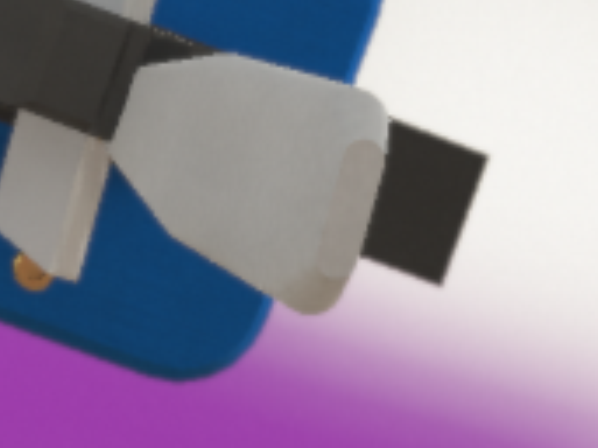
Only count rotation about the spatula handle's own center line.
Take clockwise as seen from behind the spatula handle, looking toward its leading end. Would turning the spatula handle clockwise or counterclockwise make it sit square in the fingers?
Counterclockwise
